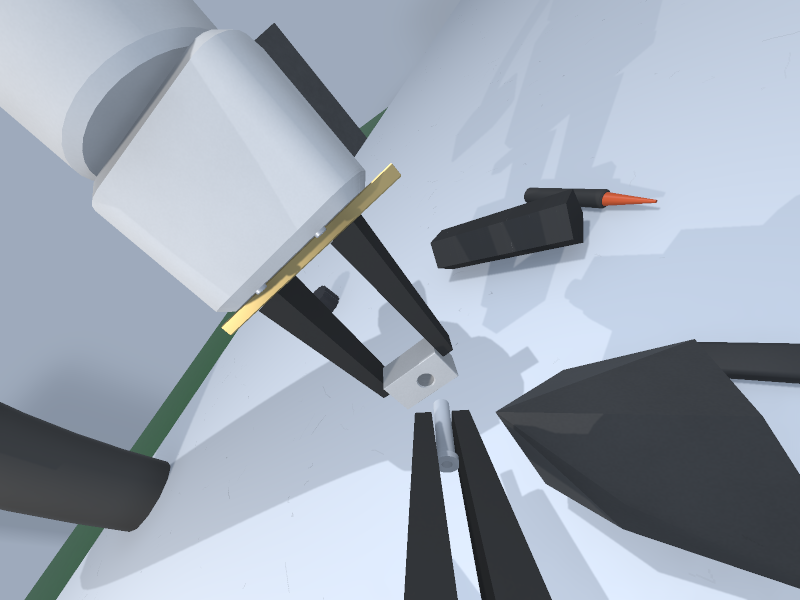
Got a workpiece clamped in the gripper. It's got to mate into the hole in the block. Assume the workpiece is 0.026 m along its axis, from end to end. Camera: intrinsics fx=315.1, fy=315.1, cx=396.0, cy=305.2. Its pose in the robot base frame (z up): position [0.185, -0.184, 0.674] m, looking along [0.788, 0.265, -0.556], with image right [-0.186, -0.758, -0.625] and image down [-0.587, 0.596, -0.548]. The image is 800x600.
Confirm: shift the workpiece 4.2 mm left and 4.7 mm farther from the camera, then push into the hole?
No. Tilt the workpiece's rear end 6 deg right, pivoting on its tip. Then make that move, and guide it straight in.
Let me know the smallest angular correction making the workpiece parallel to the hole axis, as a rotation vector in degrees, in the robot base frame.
[1, -3, 5]
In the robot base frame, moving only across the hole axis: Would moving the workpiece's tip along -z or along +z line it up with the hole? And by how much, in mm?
-z, 2.1 mm
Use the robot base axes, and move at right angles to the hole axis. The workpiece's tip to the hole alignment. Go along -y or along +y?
+y
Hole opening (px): [426, 380]
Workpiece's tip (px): [441, 404]
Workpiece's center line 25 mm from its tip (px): [446, 460]
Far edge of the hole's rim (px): [427, 386]
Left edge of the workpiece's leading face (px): [433, 405]
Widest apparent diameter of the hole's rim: 16 px
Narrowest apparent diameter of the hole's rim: 13 px
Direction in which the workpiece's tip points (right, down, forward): [0.05, -0.47, 0.88]
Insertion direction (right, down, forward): [-0.05, -0.46, 0.89]
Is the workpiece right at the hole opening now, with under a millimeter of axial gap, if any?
No
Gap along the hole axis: 21.0 mm
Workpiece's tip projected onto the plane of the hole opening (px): [433, 371]
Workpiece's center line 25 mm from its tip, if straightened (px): [454, 460]
